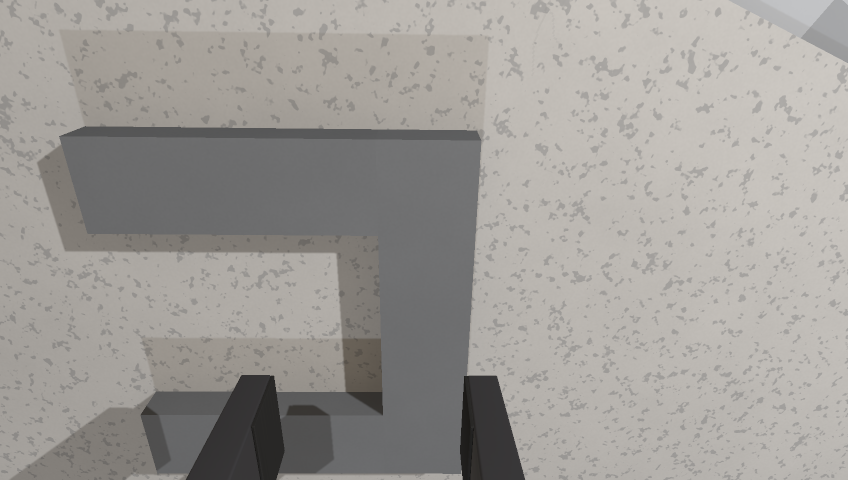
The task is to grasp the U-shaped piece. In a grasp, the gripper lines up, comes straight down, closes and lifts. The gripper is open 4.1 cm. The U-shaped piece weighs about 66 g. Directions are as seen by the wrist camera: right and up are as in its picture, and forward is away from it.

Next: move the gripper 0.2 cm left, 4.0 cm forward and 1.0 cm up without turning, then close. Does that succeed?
No
